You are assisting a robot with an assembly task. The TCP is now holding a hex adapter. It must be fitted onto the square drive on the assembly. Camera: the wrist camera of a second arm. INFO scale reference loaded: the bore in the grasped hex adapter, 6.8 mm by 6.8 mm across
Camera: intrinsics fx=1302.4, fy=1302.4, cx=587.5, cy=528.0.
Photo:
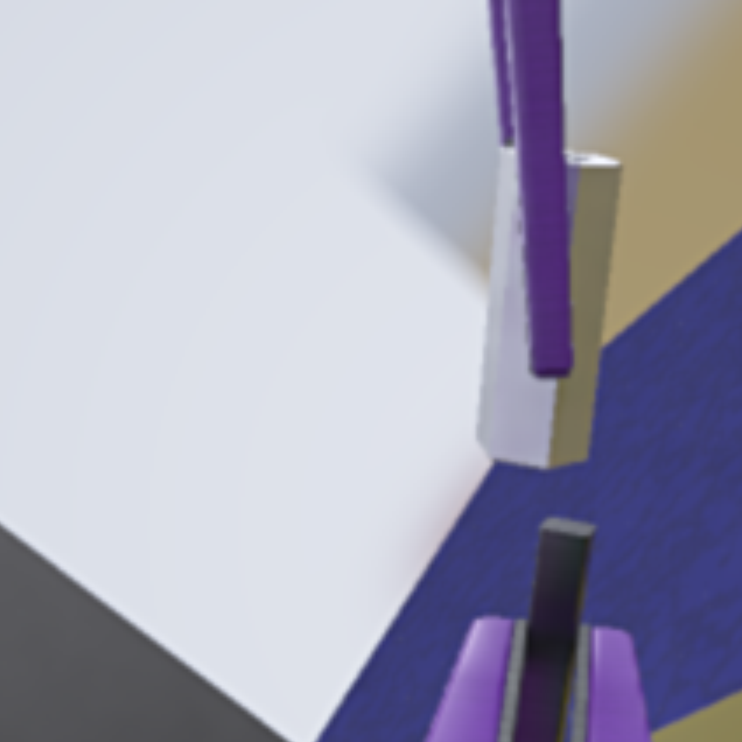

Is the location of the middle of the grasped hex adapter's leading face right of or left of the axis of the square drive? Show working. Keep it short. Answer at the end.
Leading end at x=530, y=451, square drive at x=568, y=526
Gap along the axis ≈ 8.9 mm
Pushed straight on, it lands at x=521, y=517
Its miss has a component of 47.6 px left
Scale that way ≈ 7.7 px/mm
Offset = 47.6 / 7.7 = 6.2 mm
=> left
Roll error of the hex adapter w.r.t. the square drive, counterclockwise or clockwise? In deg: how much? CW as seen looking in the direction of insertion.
1° clockwise
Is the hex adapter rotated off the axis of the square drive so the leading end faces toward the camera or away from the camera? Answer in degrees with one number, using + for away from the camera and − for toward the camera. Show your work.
If it were straight, the hex adapter would be seen about 79° from end-on
It's seen about 73° from end-on
Its rear end leans 79 - 73 = 6° toward the camera, so its leading end points away from the camera
=> 6
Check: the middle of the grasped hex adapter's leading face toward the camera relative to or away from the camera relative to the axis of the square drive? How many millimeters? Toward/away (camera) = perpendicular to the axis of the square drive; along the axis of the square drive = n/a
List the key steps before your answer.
Leading end at x=530, y=451, square drive at x=568, y=526
Gap along the axis ≈ 8.9 mm
Pushed straight on, it lands at x=521, y=517
Its miss has a component of 2.4 px away from the camera
Scale that way ≈ 1.89 px/mm
Offset = 2.4 / 1.89 = 1.3 mm
=> 1.3 mm away
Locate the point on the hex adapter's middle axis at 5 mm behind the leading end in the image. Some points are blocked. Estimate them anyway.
x=534, y=413
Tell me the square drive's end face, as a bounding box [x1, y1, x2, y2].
[539, 516, 596, 536]
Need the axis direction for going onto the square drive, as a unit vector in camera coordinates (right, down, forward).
[-0.14, 0.96, 0.25]
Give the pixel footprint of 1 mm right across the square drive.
7.7
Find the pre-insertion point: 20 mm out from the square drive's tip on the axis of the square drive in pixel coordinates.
x=590, y=374
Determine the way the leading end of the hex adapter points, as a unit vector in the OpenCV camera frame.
[-0.11, 0.93, 0.35]
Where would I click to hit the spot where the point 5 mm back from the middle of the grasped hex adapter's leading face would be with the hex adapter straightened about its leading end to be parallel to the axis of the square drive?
x=535, y=413
